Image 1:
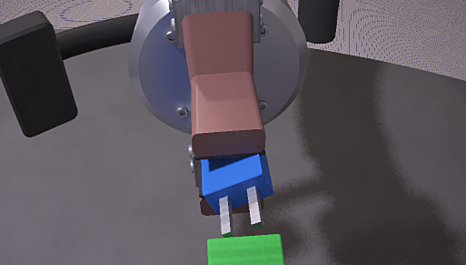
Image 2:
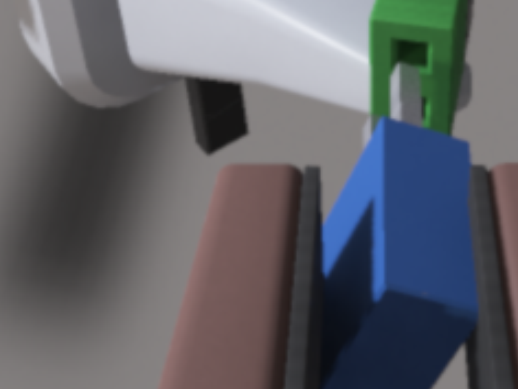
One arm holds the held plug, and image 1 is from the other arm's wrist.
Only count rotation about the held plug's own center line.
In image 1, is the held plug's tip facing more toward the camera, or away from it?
toward

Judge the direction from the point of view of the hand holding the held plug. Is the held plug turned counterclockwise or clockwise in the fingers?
clockwise
